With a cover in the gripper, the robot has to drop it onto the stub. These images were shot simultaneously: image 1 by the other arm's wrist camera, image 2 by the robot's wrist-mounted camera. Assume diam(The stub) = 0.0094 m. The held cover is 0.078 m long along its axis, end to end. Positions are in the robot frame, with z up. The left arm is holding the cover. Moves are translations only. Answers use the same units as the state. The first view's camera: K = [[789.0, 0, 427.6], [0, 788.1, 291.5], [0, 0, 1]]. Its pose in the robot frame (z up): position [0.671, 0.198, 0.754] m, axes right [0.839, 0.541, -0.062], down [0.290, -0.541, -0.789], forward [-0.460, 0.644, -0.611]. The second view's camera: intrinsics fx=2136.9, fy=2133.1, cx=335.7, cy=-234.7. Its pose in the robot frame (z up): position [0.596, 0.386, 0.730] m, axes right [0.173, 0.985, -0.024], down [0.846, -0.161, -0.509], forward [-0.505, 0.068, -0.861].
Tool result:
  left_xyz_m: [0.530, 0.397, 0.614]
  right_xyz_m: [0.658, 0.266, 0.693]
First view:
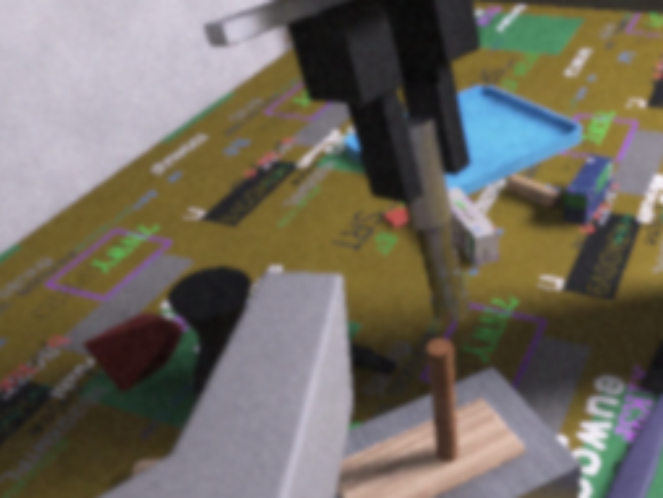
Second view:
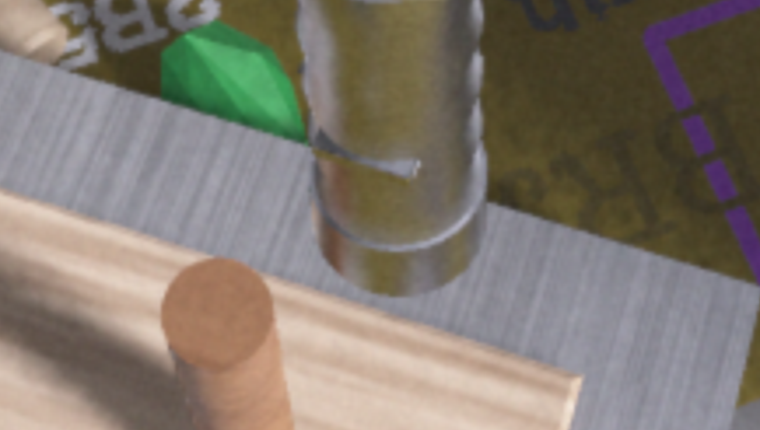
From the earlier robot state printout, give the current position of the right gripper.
[0.658, 0.266, 0.693]
